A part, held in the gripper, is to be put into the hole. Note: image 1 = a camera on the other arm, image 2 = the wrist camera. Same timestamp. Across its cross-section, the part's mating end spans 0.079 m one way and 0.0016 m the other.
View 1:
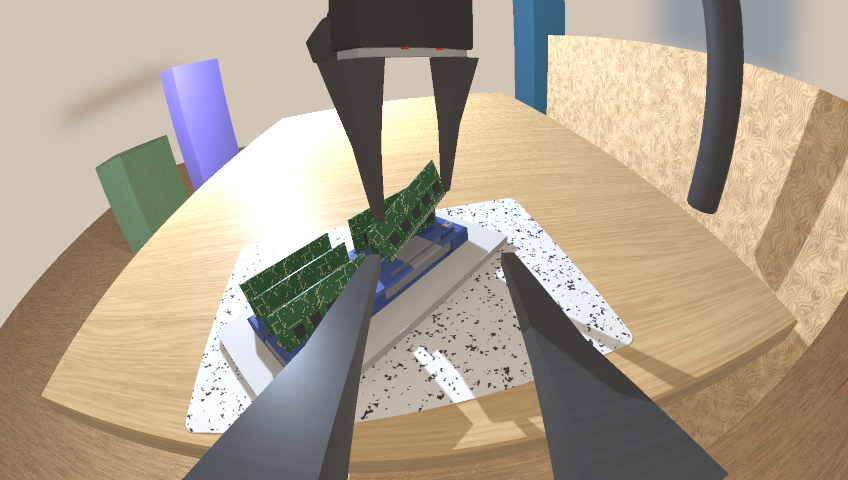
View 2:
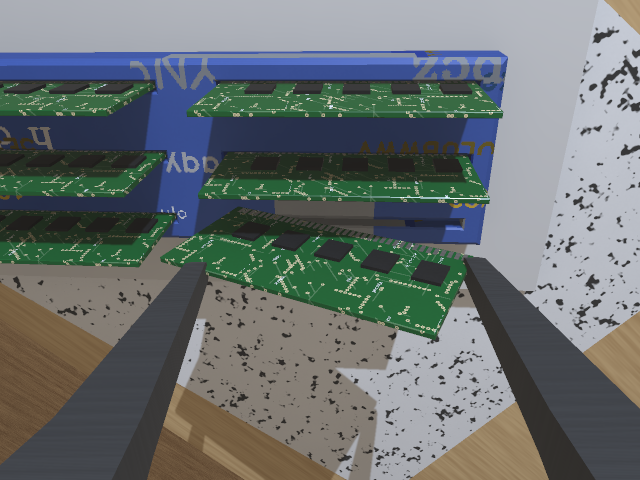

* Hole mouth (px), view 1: [426, 248]
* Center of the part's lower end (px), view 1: [419, 226]
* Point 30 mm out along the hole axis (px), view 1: [423, 217]
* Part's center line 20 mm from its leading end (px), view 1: [410, 210]
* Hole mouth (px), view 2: [344, 221]
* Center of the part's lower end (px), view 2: [344, 230]
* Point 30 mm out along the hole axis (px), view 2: [340, 266]
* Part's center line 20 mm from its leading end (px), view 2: [314, 260]
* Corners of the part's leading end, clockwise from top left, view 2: [242, 206], [467, 254], [466, 259], [243, 211]
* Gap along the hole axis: 18.7 mm
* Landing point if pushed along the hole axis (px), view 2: [346, 205]
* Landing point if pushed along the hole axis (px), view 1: [421, 245]
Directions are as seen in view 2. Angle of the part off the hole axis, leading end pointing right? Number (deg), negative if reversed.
22
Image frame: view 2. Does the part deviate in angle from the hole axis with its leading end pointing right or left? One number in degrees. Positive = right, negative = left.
22
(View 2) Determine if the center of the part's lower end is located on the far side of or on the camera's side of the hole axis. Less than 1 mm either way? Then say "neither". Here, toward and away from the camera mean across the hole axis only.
Camera's side
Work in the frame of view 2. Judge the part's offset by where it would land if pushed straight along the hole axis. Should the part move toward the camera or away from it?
away
